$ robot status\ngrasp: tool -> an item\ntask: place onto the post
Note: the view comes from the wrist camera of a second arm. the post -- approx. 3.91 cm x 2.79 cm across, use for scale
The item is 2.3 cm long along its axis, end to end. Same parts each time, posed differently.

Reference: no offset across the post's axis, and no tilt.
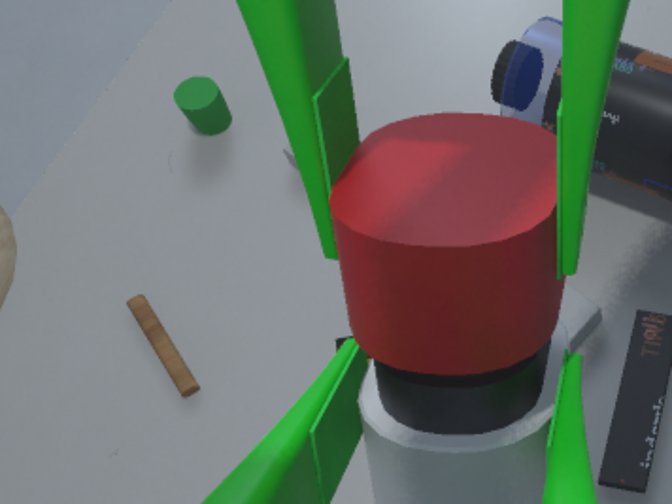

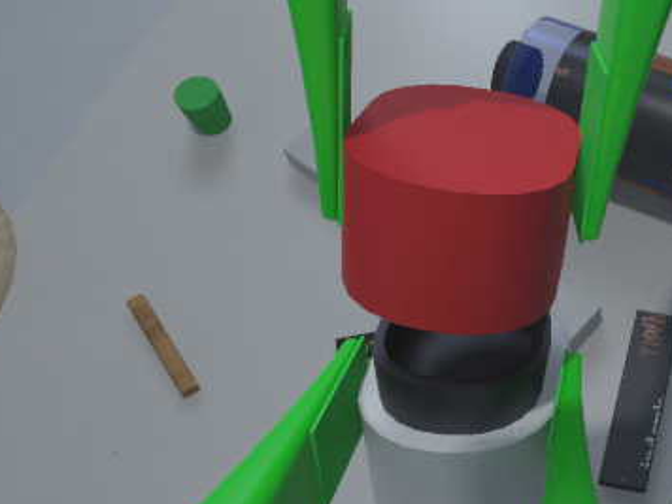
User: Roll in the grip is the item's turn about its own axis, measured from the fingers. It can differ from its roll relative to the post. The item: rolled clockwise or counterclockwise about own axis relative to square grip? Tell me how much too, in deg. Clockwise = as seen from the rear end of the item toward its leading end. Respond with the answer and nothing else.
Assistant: Clockwise, 12 deg
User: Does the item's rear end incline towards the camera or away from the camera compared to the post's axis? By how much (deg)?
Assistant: Away, 4 deg
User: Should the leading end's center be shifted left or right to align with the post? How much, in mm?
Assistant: Right, 0.3 mm

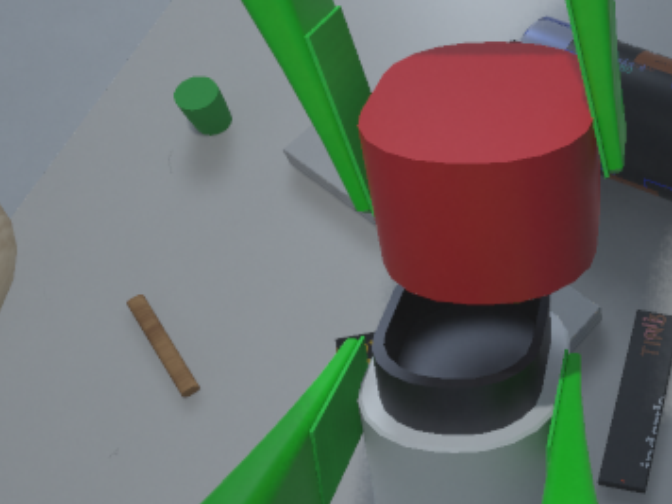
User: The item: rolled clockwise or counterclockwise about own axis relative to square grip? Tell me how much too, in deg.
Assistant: Clockwise, 1 deg
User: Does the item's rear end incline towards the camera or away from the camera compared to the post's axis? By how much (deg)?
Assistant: 0 deg
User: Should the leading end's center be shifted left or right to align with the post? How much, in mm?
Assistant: Left, 6.1 mm

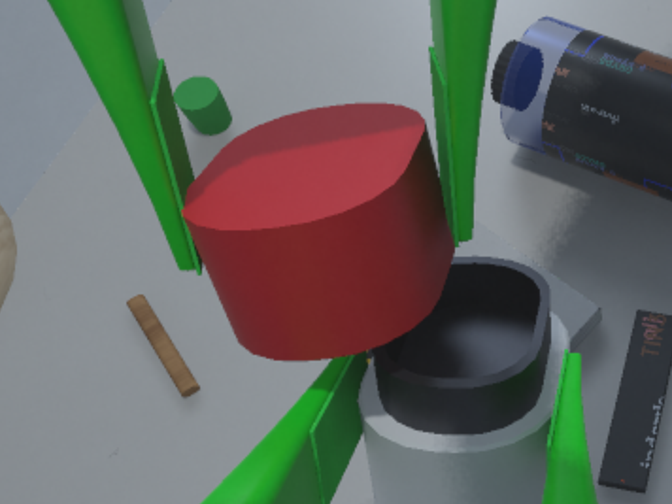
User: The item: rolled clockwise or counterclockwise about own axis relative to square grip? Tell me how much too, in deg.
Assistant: Clockwise, 18 deg
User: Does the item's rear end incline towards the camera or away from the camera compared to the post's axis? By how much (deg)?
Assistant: Away, 3 deg
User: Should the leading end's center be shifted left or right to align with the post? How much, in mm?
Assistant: Right, 18.2 mm

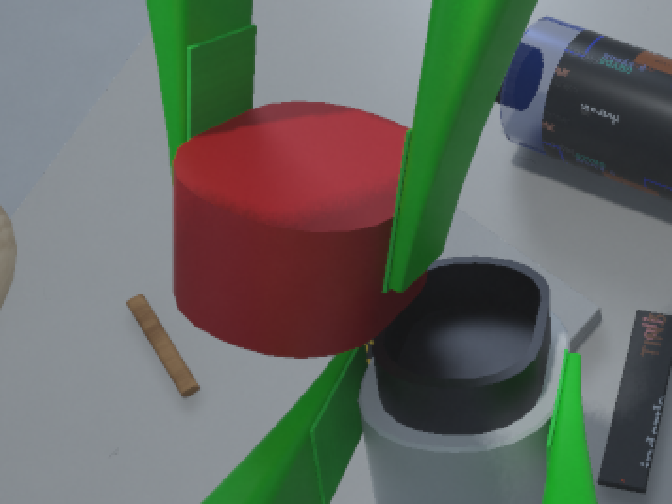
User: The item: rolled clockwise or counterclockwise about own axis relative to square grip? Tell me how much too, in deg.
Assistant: 0 deg
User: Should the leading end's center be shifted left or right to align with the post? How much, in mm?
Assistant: Right, 25.0 mm

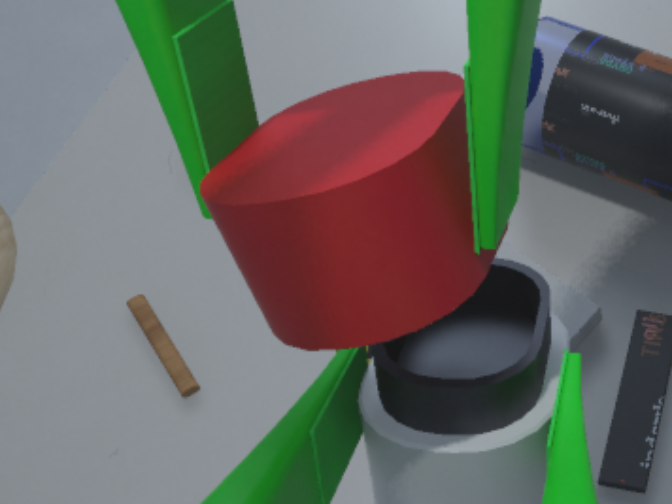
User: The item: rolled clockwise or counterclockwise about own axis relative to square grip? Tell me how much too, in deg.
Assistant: 0 deg
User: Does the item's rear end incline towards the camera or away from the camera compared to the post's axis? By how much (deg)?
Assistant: Away, 6 deg
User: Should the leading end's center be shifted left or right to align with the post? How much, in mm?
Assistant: Right, 10.2 mm
